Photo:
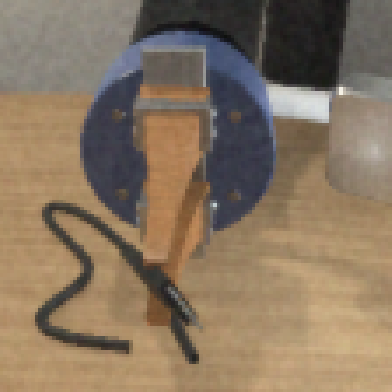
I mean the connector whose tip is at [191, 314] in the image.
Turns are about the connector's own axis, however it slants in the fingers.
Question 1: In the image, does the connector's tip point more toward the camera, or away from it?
Toward
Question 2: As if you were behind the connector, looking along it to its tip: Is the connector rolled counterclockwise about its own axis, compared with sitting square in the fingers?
No
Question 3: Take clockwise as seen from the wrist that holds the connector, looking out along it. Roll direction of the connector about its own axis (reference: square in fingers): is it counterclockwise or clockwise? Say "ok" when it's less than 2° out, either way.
Clockwise
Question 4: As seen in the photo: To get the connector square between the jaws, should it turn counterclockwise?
No
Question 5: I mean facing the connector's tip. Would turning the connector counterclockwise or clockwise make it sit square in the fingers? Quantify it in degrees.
Clockwise, 30°
